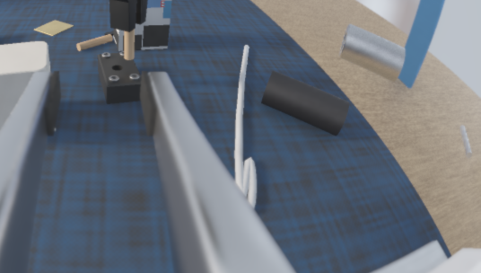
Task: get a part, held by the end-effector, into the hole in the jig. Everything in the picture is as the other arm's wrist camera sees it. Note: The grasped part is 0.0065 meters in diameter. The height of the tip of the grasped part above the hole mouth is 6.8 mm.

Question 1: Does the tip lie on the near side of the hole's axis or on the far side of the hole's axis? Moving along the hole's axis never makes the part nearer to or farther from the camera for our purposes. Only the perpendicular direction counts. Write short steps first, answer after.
Tip at (129, 57), hole at (117, 67)
Gap along the axis ≈ 6.8 mm
Pushed straight in, it lands at (128, 66)
Its miss has a component of 1.7 px to the far side
Scale that way ≈ 0.75 px/mm
Offset = 1.7 / 0.75 = 2.3 mm
=> Far side

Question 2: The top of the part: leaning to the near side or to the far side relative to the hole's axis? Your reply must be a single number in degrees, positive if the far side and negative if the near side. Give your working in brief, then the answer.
Tip at (129, 57)
10 mm back along its center line: (129, 44)
If it were straight, that would be at (129, 43)
The difference has a component of 0.3 px to the near side
At about 0.68 px/mm, that's 0.3 / 0.68 = 0.4 mm
Its top leans asin(0.4 / 10) = 2° that way, so its tip points to the far side
=> -2

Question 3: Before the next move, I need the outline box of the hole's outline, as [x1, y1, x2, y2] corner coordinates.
[111, 65, 122, 70]

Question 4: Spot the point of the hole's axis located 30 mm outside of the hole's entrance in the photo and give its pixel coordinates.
(118, 26)

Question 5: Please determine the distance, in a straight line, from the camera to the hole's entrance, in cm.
20.8 cm
